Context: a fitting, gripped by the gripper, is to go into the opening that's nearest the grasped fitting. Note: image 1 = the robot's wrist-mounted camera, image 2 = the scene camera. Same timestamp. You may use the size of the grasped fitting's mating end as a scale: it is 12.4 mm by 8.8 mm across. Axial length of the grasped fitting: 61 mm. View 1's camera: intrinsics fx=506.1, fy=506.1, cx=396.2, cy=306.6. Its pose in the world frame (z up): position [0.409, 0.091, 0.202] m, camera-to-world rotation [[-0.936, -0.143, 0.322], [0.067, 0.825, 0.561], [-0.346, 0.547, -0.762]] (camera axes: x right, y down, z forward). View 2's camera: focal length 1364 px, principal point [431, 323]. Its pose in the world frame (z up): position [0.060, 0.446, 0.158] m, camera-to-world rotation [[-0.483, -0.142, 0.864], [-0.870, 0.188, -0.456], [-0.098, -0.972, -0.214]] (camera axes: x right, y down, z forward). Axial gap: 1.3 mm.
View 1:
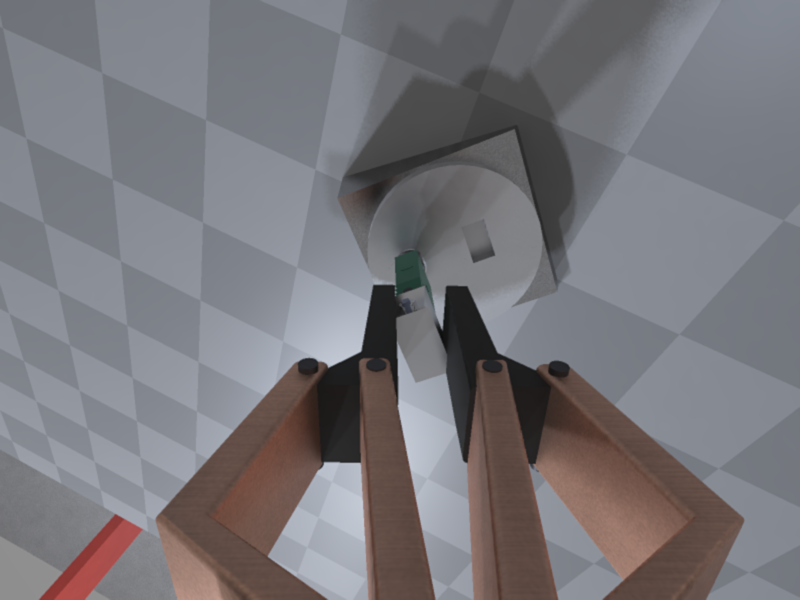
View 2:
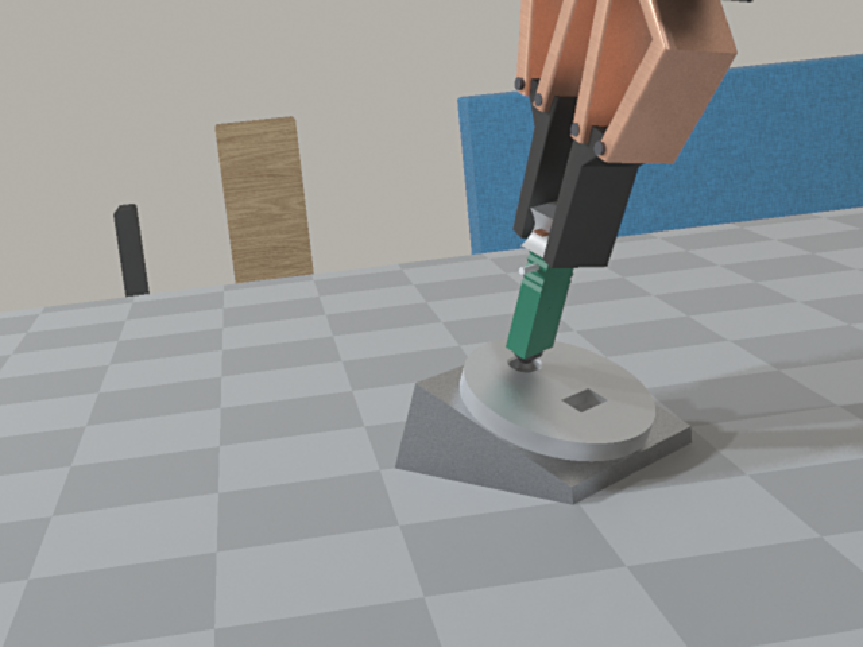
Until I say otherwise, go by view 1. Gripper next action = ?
It's lined up and straight, so guide it straight in.
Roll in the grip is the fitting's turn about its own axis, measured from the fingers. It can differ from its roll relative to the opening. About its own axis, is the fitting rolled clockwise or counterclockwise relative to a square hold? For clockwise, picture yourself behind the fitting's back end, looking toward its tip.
counterclockwise
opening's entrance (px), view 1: [411, 265]
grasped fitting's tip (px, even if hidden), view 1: [412, 266]
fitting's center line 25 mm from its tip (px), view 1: [415, 293]
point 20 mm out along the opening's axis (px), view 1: [414, 286]
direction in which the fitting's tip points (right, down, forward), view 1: [-0.02, -0.46, 0.89]
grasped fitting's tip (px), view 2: [525, 360]
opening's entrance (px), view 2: [525, 363]
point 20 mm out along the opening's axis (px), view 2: [537, 315]
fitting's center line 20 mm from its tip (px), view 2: [538, 312]
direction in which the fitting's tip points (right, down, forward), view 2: [-0.19, 0.87, 0.46]
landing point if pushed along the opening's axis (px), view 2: [525, 363]
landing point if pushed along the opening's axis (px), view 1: [412, 265]
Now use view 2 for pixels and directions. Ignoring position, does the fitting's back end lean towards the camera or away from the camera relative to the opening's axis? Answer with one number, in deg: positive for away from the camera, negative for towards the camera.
0
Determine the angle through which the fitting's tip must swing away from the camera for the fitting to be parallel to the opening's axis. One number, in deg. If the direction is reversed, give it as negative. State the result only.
0
